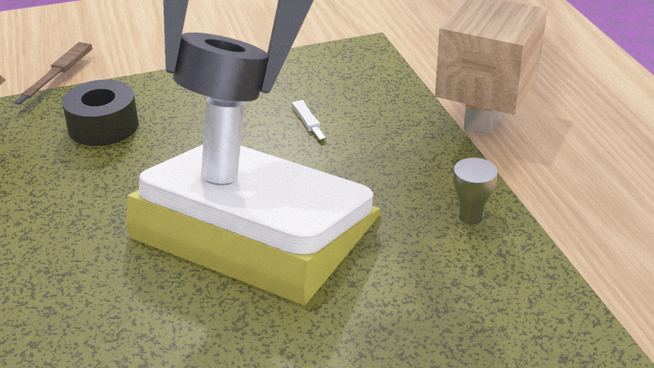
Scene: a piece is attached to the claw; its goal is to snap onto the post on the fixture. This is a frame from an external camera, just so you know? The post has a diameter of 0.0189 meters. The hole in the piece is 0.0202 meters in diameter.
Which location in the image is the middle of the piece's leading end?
x=216, y=87
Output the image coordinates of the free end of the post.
x=225, y=97
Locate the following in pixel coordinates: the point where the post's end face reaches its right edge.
x=241, y=99
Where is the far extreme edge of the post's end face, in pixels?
x=225, y=92
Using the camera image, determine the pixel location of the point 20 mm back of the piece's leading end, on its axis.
x=224, y=47
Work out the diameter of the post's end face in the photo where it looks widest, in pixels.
31 px
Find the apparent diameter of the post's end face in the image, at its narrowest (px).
10 px
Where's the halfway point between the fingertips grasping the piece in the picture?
x=217, y=82
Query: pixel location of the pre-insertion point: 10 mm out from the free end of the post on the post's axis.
x=227, y=78
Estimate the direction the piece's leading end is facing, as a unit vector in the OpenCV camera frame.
[-0.24, 0.92, 0.31]
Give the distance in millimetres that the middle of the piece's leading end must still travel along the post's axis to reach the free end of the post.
7.5 mm
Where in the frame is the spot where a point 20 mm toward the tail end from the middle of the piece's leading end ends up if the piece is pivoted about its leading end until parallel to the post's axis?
x=219, y=47
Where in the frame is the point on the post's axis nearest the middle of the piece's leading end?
x=226, y=83
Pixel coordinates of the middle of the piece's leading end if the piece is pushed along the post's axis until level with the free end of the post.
x=214, y=101
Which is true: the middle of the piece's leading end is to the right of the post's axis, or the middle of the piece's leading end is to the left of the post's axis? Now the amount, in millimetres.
left, 5.0 mm
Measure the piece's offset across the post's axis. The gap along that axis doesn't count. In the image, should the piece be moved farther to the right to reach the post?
Yes
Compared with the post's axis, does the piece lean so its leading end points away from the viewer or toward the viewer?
toward
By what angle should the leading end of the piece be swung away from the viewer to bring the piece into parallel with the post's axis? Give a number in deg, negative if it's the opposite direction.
4
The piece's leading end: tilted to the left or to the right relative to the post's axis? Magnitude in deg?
left, 8 degrees
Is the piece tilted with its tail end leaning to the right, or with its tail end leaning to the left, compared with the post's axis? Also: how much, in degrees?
right, 8 degrees
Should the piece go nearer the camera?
No
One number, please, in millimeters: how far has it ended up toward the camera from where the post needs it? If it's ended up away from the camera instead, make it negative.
+7.5 mm
